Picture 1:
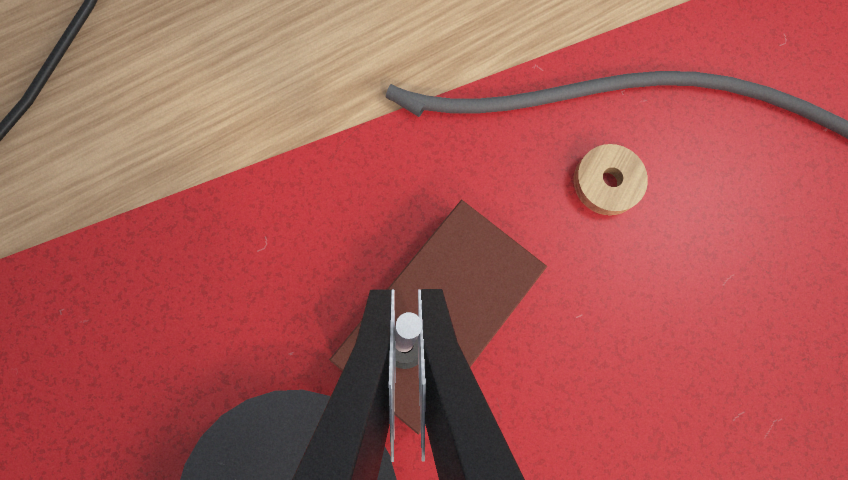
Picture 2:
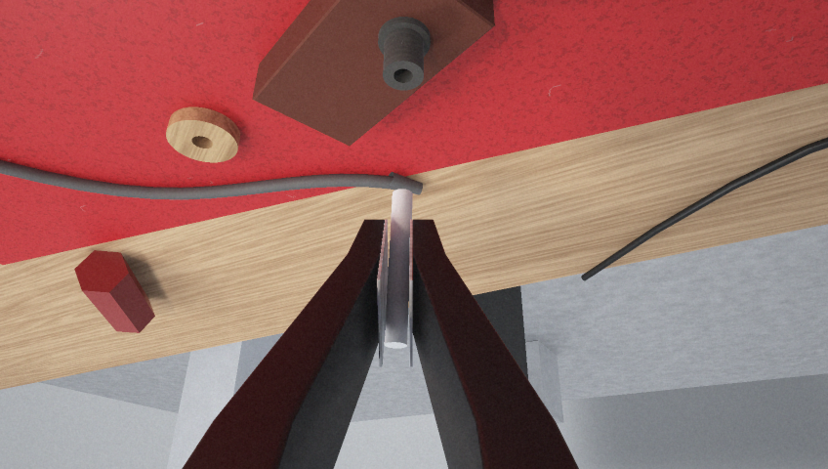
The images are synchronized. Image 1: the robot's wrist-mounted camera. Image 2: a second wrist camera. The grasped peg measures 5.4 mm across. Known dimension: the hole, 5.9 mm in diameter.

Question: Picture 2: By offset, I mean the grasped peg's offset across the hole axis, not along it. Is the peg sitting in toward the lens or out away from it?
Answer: in

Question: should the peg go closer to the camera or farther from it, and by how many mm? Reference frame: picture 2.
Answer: farther from the camera, 0.9 mm

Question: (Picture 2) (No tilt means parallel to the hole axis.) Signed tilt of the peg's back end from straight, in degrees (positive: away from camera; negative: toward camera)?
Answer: +2.5°

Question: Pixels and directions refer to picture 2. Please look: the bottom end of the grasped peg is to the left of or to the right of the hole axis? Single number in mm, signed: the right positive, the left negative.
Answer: 0.7

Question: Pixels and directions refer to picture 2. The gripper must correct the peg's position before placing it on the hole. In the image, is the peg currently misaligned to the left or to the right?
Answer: To the right

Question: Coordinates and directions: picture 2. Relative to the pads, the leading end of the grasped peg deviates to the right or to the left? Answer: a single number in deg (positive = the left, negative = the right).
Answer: -1.8
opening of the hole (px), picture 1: (405, 344)
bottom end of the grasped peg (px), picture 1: (403, 342)
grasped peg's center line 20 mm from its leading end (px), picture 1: (406, 335)
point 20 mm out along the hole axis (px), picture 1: (405, 342)
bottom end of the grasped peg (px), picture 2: (402, 194)
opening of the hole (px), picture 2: (403, 76)
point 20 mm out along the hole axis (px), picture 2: (401, 128)
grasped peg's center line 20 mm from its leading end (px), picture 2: (399, 263)
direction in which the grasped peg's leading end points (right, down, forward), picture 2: [0.03, -0.90, 0.44]
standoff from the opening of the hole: 42.7 mm
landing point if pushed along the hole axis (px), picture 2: (405, 74)
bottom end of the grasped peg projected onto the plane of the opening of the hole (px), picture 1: (402, 347)

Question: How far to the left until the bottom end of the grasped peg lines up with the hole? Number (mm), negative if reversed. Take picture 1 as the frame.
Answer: -0.8

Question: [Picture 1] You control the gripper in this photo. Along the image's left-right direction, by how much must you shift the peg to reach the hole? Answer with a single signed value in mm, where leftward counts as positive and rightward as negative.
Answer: -0.8 mm

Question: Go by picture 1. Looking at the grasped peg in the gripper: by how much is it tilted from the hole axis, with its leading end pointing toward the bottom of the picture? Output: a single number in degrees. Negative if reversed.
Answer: 2.4

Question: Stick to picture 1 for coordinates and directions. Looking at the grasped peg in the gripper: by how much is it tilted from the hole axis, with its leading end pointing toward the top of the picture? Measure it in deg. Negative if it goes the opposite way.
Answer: -2.4

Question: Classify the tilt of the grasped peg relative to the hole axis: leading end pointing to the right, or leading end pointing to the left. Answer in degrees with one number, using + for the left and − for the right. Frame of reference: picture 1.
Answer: 1.0

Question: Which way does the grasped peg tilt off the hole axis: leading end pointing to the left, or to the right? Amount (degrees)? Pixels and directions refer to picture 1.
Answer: 1.0° left
